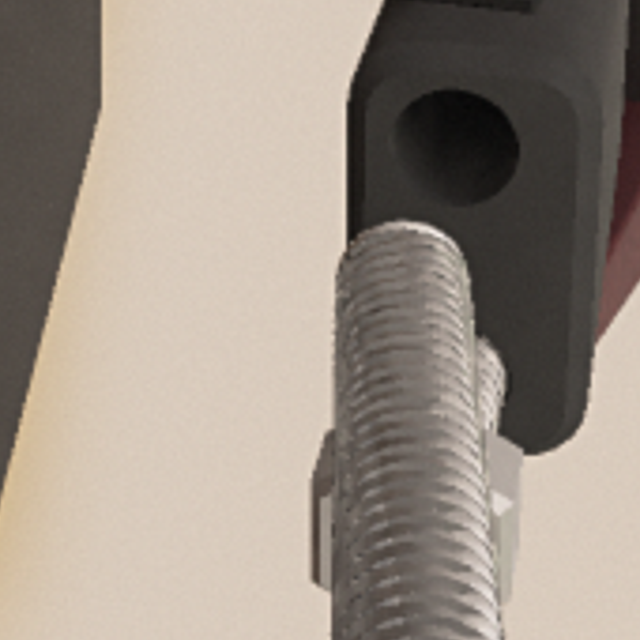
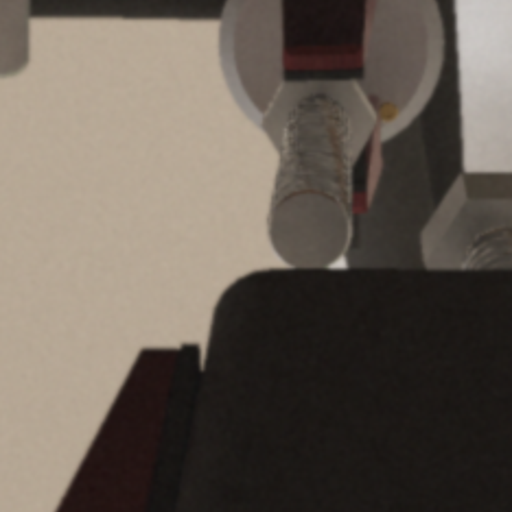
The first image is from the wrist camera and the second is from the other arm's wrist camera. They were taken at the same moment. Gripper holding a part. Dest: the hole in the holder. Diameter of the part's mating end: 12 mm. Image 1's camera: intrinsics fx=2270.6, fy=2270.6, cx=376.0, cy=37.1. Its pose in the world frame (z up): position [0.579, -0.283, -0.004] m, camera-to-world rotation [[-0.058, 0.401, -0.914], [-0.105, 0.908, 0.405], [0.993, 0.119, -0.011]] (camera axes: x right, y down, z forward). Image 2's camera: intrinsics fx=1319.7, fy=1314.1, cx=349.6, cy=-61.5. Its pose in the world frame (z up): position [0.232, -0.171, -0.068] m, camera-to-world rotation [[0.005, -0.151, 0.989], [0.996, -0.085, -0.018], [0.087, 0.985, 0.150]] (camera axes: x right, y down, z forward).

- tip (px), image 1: (401,276)
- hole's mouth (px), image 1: (454,148)
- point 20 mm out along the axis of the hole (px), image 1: (427,244)
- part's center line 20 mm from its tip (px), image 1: (407,399)
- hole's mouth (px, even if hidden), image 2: (301,344)
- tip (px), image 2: (309,231)
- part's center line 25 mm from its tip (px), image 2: (313,182)
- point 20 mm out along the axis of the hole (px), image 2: (306,263)
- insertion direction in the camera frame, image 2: [0.00, 0.24, -0.97]
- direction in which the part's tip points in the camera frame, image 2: [0.00, 0.08, -1.00]
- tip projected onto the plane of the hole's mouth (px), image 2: (303,332)
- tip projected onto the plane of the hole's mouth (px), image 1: (438,149)
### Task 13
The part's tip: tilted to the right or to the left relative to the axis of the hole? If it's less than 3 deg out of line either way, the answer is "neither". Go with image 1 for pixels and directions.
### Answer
left
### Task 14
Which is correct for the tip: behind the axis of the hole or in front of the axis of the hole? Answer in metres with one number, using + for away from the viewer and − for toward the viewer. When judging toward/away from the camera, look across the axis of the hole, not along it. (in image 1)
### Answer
0.0005
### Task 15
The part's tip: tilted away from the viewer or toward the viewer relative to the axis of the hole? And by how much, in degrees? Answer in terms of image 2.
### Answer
9 deg toward
